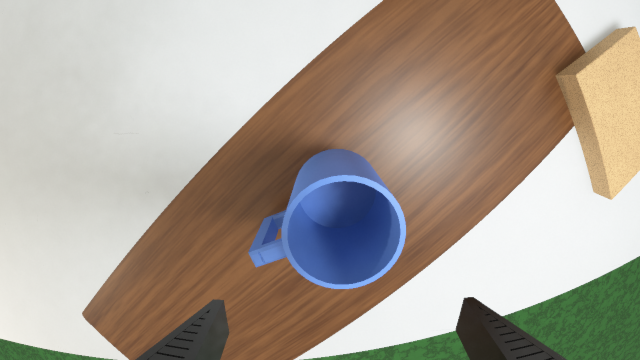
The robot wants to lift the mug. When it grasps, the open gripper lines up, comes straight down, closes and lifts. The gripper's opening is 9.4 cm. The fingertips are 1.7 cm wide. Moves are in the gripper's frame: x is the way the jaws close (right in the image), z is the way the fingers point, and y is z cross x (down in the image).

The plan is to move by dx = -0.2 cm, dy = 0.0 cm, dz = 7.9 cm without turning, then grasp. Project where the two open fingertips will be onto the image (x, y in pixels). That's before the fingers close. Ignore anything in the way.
[257, 236] and [409, 237]

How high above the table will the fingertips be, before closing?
9.6 cm

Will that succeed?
Yes

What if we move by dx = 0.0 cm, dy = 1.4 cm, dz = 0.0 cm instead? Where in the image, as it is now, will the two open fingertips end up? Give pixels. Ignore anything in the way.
[231, 342] and [452, 339]

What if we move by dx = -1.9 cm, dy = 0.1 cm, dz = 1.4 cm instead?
[195, 294] and [408, 299]

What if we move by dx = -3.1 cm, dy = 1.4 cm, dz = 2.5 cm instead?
[184, 303] and [375, 311]
